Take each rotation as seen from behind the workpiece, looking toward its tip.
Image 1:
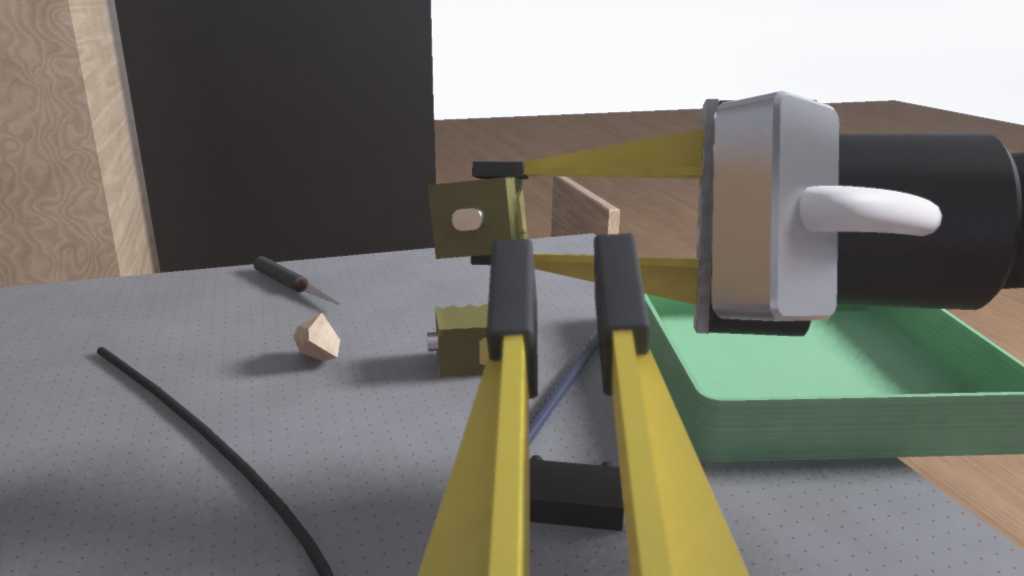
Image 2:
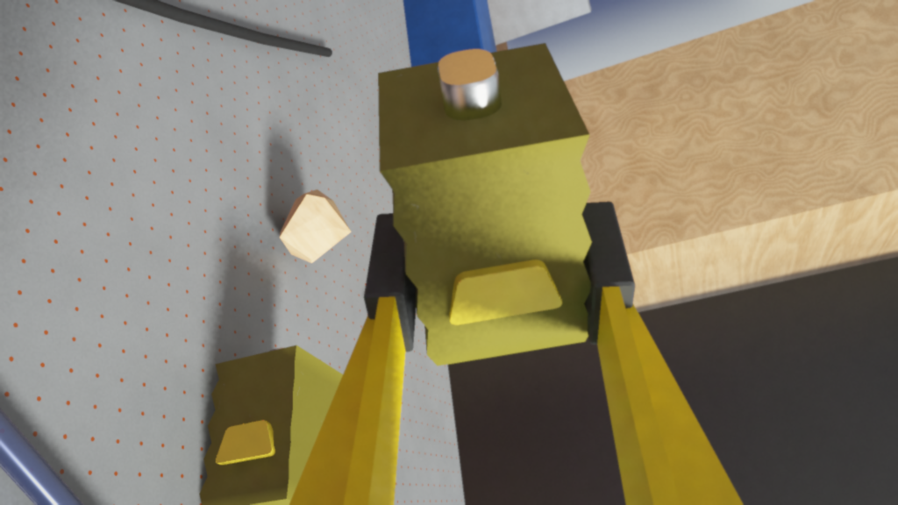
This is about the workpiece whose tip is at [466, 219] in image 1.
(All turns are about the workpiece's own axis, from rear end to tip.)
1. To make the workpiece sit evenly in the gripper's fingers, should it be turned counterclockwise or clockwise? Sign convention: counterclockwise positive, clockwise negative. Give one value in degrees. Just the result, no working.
+6
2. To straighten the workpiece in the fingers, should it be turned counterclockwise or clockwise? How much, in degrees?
6 deg counterclockwise
